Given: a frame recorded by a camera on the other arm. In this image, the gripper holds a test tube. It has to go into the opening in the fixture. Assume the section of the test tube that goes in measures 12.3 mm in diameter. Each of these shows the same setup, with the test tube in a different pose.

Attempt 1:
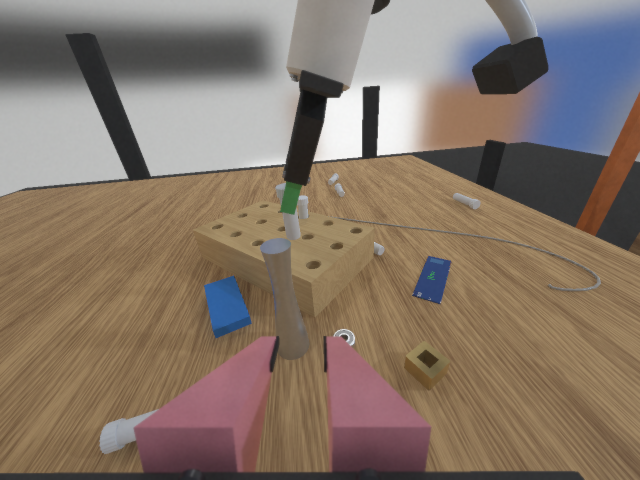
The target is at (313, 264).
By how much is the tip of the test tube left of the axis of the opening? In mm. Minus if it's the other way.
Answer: 14.3
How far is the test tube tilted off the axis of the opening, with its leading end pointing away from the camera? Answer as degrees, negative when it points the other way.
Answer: 2
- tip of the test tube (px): (293, 236)

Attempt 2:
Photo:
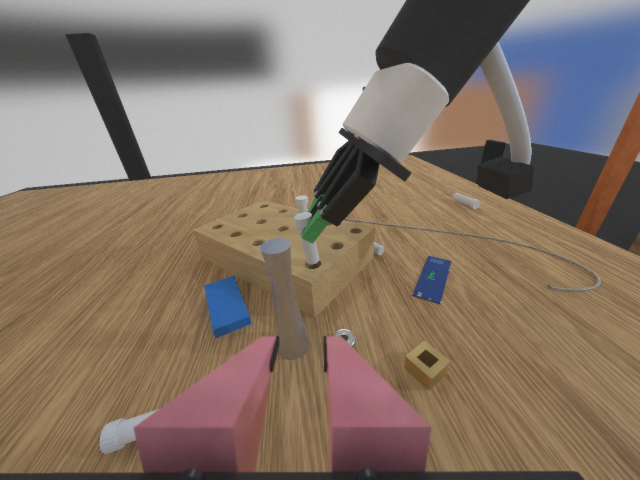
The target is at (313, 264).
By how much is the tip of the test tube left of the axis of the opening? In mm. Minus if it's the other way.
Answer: -0.3
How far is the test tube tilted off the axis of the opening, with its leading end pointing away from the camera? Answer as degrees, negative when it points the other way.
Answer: -1
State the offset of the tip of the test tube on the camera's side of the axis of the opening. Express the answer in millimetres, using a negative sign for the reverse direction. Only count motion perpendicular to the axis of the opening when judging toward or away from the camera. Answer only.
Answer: -1.6
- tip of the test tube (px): (313, 260)

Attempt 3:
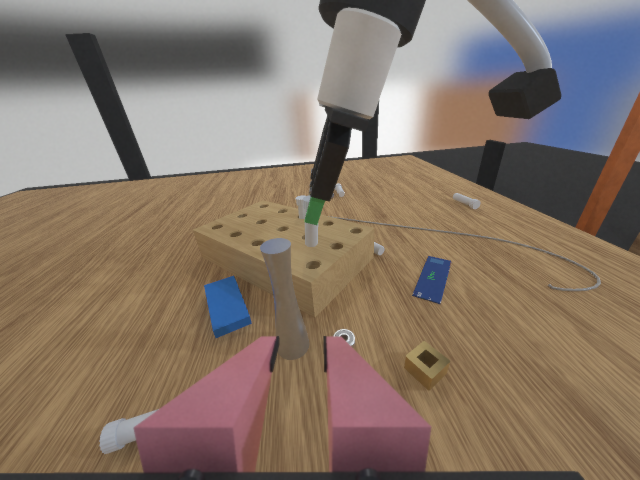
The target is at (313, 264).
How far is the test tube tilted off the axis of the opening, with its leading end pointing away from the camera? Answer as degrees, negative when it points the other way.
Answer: 4
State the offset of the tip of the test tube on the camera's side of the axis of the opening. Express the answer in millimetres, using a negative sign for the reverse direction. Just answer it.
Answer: -14.2
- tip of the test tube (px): (311, 243)

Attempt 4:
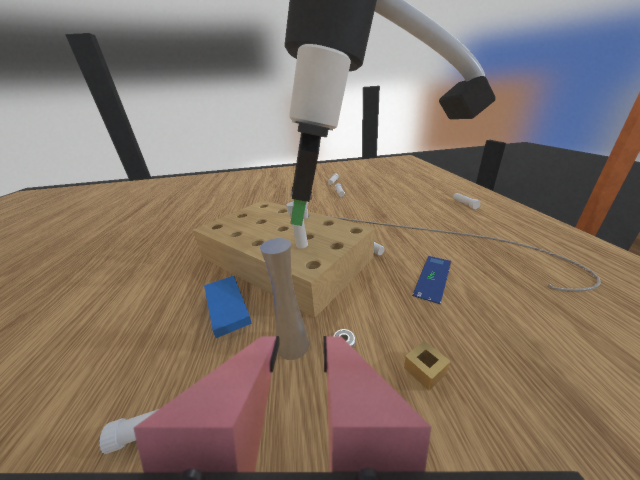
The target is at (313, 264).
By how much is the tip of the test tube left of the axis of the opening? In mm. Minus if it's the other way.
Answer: 8.5
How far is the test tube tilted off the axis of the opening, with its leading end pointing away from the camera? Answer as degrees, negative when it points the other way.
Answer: -5
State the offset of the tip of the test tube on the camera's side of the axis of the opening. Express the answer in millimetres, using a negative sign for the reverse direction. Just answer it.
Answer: -33.5
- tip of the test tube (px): (302, 246)

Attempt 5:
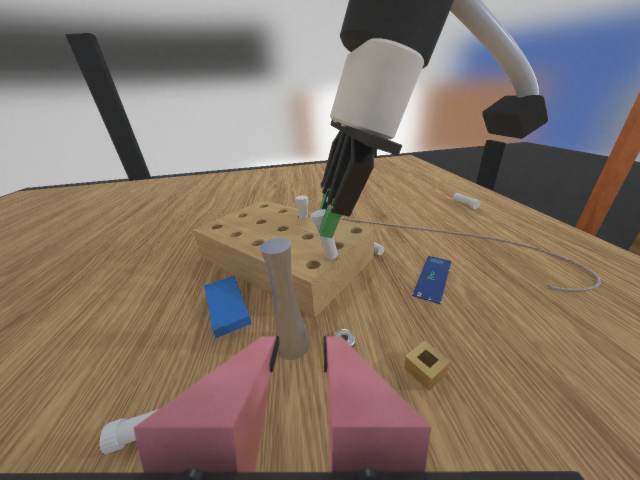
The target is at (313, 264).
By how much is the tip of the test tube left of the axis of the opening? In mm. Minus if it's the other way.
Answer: -18.3
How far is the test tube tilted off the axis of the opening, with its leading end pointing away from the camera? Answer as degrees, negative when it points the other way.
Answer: 0
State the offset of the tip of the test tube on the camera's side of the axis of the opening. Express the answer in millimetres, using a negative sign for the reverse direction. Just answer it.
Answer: -9.2
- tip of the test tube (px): (331, 256)
